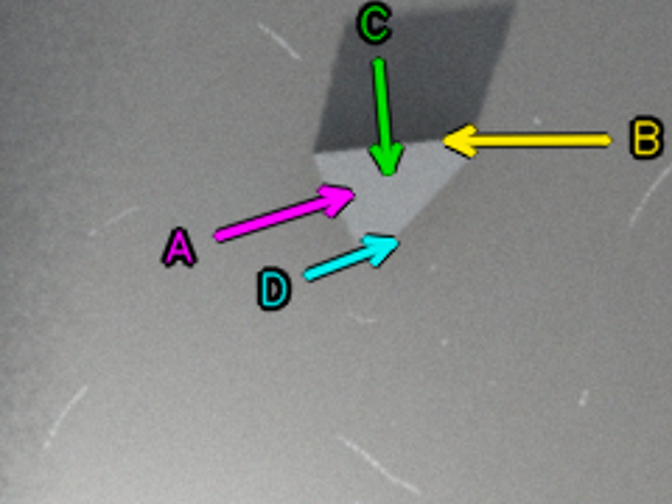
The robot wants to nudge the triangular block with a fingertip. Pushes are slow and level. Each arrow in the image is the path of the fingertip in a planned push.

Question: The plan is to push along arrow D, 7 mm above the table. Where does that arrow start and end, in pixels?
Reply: From (308, 275) to (391, 243)

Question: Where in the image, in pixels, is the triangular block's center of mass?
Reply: (387, 184)

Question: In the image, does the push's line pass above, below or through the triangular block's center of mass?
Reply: Below it

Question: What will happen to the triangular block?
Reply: It slides, and turns counterclockwise by about 30° (seen from above).
